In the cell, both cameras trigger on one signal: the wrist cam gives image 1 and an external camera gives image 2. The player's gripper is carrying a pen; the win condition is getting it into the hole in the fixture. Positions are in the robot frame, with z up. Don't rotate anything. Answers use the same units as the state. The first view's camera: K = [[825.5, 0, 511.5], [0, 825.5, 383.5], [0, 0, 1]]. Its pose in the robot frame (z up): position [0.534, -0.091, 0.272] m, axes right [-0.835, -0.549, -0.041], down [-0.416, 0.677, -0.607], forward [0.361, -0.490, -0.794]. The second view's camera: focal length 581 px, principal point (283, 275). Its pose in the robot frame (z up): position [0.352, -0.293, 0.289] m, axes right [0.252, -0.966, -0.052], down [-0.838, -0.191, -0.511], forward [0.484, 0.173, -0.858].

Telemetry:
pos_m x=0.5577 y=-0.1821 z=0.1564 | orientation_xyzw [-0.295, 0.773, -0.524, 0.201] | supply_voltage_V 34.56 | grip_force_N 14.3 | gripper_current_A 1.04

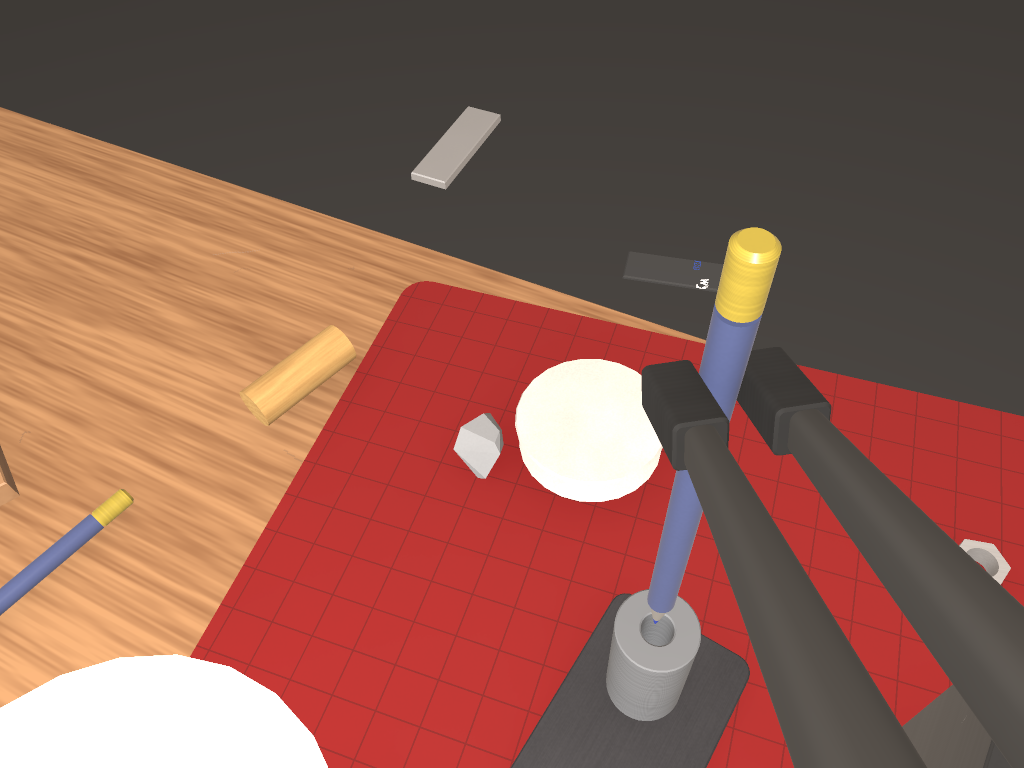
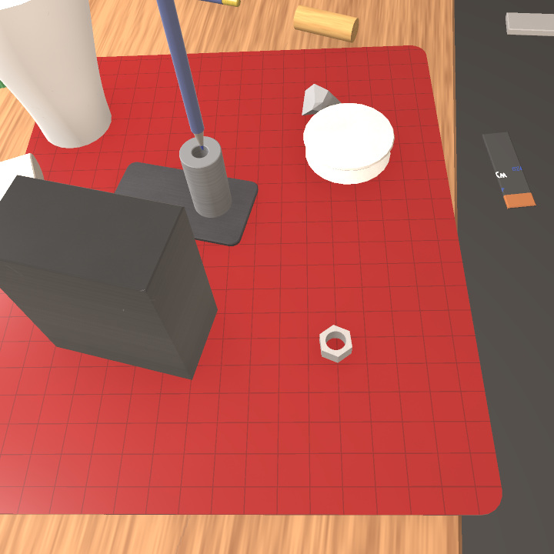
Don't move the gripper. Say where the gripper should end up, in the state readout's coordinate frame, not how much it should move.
x=0.5577 y=-0.1821 z=0.1564
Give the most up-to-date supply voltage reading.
34.56 V
